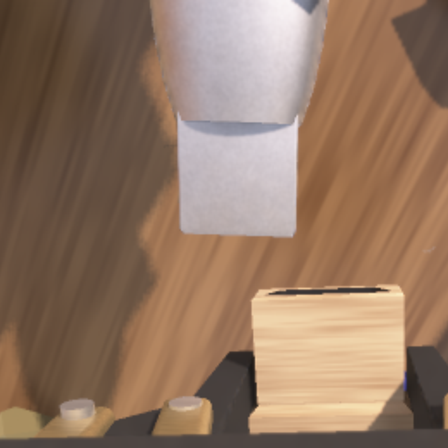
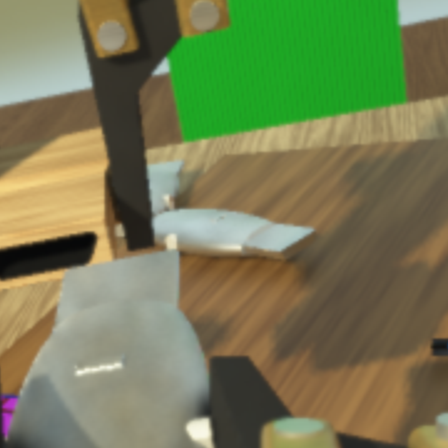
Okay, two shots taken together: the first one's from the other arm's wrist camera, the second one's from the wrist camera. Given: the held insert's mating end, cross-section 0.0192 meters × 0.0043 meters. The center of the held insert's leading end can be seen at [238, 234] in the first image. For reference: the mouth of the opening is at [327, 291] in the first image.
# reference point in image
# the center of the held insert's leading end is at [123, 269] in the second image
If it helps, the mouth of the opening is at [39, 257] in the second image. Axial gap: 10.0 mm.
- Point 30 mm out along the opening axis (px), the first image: [321, 101]
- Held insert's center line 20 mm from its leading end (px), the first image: [238, 105]
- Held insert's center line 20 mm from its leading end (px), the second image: [117, 336]
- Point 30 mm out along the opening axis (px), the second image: [30, 352]
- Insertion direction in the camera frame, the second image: [0.00, -0.62, 0.78]
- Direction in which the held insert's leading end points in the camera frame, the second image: [0.07, -0.63, 0.77]
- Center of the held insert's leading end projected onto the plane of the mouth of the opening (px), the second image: [122, 241]
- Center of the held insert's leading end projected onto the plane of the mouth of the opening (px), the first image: [242, 293]
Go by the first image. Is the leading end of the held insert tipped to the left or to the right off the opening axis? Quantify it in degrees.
Left, 4.0°
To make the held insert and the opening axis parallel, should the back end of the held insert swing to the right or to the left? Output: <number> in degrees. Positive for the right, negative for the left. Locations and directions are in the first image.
-4.0
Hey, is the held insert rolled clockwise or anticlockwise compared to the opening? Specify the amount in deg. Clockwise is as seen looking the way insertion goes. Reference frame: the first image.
Anticlockwise, 2.1°
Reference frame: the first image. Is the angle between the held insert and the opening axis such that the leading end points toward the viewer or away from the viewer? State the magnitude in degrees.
Away, 0.3°
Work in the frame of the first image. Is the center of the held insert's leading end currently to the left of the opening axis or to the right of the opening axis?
Left
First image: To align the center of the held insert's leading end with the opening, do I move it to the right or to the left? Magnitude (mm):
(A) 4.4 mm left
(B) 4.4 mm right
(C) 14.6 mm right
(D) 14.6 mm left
C
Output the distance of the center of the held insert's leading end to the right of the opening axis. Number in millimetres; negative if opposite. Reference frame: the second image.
+14.2
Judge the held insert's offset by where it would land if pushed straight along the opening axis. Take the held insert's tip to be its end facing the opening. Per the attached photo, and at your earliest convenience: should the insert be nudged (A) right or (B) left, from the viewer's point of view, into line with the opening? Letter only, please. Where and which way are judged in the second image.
B
